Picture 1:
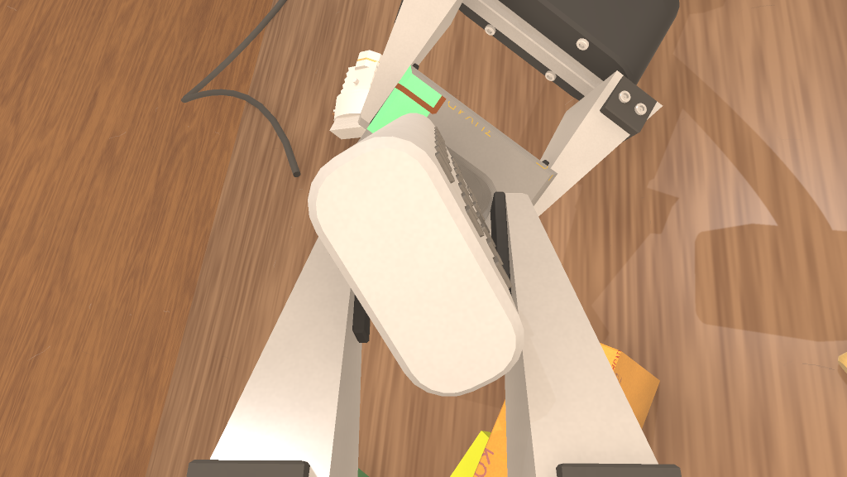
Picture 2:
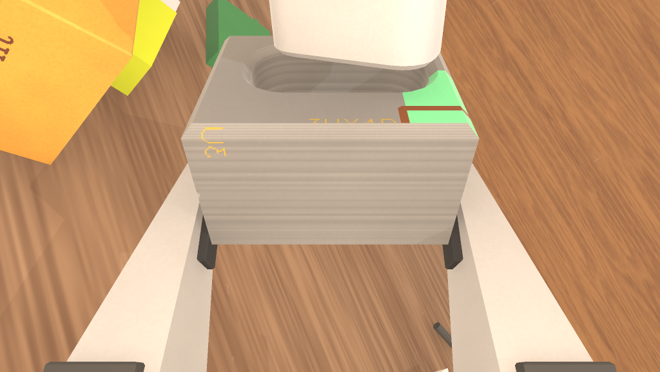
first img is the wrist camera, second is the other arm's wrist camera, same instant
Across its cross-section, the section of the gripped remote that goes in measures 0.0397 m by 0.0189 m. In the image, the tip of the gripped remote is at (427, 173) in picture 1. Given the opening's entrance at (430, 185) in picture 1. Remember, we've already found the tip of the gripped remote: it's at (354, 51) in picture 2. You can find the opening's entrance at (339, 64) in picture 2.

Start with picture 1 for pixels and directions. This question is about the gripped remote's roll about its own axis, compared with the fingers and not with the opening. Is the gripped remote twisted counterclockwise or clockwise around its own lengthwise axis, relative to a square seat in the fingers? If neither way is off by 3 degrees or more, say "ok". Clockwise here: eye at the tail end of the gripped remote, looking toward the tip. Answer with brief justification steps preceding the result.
Across its tip, its midline runs from (405, 185) to (449, 161)
Square in the fingers, that would run from (402, 173) to (452, 173)
So it's rolled about 29° counterclockwise
Final answer: counterclockwise
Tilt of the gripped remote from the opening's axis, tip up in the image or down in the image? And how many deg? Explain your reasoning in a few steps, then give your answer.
Tip at (427, 173)
50 mm back along its center line: (424, 203)
If it were straight, that would be at (432, 179)
The difference has a component of 23.6 px down in the image
At about 4.3 px/mm, that's 23.6 / 4.3 = 5.5 mm
Its tail end leans asin(5.5 / 50) = 6° that way, so its tip points up in the image
Final answer: up, 6 degrees
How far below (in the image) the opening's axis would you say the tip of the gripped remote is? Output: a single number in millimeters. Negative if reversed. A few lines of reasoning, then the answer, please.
Tip at (427, 173), opening at (430, 185)
Gap along the axis ≈ 4.7 mm
Pushed straight in, it lands at (426, 173)
Its miss has a component of 12.7 px up in the image
Scale that way ≈ 3.01 px/mm
Offset = 12.7 / 3.01 = 4.2 mm
Final answer: -4.2
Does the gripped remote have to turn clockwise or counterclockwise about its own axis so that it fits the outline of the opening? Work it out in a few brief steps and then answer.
Across its tip, its midline runs from (405, 185) to (449, 161)
Matched to the opening, that would run from (412, 193) to (441, 153)
So it's rolled about 25° clockwise
Final answer: counterclockwise
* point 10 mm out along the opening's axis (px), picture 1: (431, 187)
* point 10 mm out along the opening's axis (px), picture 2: (340, 25)
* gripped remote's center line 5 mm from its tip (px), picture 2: (354, 30)
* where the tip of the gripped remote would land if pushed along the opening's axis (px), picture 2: (353, 70)
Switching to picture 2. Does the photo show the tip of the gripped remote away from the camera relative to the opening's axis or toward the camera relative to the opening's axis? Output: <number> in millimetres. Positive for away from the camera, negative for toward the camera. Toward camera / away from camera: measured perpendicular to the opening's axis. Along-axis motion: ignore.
-2.6
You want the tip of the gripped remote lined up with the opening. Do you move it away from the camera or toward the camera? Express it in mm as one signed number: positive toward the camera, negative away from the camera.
-2.6
